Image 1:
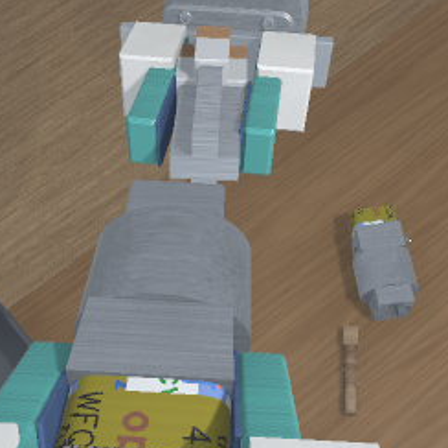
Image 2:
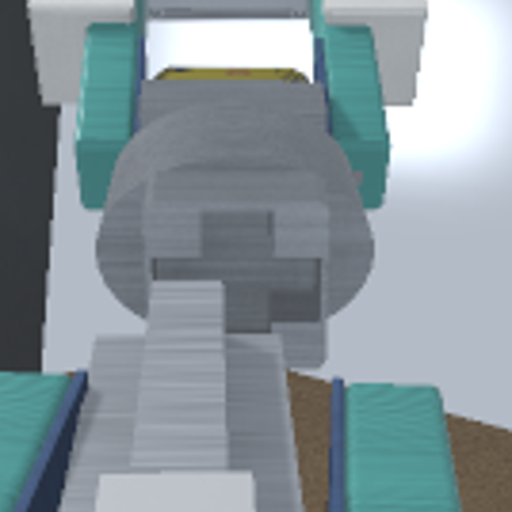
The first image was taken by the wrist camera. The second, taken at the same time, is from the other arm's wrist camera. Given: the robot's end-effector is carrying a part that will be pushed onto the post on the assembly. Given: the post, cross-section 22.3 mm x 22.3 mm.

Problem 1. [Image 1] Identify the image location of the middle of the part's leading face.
[178, 220]
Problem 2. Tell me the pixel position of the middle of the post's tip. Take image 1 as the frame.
[204, 168]
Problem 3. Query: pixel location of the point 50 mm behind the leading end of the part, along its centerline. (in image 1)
[161, 347]
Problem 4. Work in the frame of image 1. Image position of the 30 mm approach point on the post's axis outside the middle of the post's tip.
[199, 227]
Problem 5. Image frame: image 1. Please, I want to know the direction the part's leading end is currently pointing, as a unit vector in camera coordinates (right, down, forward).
[0.07, -0.76, 0.64]
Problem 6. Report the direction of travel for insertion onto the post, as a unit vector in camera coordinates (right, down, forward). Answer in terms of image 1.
[0.06, -0.78, 0.62]
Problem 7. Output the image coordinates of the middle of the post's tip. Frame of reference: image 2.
[189, 365]
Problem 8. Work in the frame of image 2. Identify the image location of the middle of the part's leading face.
[237, 290]
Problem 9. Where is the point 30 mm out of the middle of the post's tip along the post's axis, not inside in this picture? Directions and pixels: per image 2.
[192, 276]
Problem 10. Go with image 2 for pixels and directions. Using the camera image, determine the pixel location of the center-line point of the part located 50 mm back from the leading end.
[233, 181]
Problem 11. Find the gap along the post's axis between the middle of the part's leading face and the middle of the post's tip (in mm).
26.4 mm
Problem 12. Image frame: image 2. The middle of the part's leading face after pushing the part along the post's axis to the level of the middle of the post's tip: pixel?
[241, 370]
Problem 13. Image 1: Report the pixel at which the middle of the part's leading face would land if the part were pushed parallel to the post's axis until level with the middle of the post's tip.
[184, 170]
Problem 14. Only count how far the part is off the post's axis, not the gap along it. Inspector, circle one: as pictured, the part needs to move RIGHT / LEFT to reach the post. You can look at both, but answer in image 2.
Left
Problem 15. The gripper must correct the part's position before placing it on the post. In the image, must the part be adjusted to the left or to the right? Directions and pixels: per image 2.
To the left
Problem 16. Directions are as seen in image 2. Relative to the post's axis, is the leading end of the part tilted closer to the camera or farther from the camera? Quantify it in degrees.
farther, 1 degree
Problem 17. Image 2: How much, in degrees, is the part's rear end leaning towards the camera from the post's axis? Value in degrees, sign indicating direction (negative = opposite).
1
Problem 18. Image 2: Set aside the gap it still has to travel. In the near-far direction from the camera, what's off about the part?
It's too far from the camera.
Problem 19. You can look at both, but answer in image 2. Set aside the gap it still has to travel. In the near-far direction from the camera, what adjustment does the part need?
Move it nearer the camera.
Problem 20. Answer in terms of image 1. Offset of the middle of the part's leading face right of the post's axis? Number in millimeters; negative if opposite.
-6.3
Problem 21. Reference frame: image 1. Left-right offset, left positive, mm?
6.3 mm
